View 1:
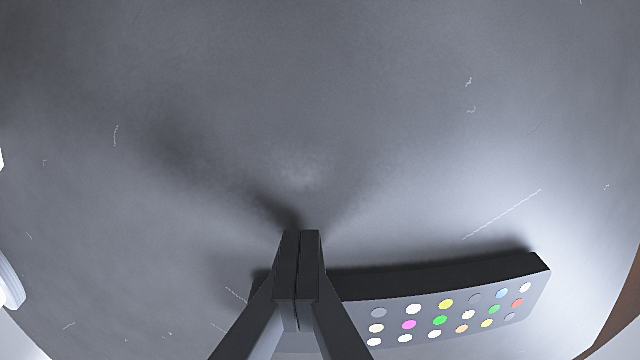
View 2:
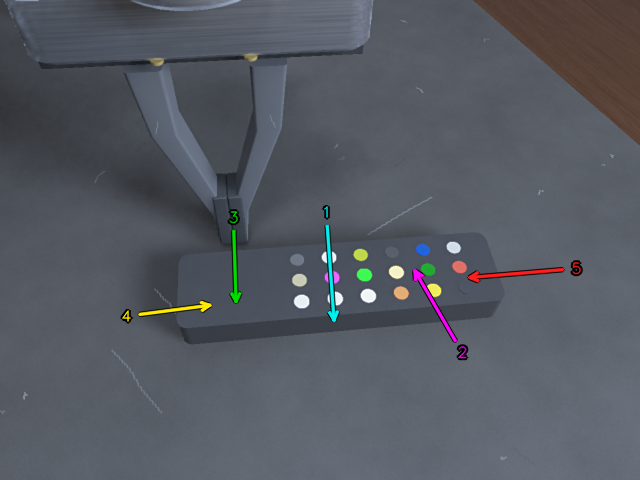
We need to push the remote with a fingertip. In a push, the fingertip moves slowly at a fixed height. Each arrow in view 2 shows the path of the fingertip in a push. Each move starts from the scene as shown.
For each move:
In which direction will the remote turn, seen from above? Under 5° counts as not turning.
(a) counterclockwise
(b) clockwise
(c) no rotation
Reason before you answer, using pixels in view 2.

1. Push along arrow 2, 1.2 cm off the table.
Center of mass: (339, 286)
Path: (455, 340) to (414, 271)
Looking along the push, its line passes 3.8 cm right of the center of mass.
Pushing on the right turns it counterclockwise.
Answer: a

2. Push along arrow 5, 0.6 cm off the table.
Center of mass: (339, 286)
Path: (562, 269) to (469, 277)
The line of the push goes through the center of mass.
That leaves almost no lever to turn it.
Answer: c

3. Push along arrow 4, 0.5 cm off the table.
Center of mass: (339, 286)
Path: (140, 314) to (209, 305)
Looking along the push, its line passes 0.1 cm left of the center of mass.
That leaves almost no lever to turn it.
Answer: c
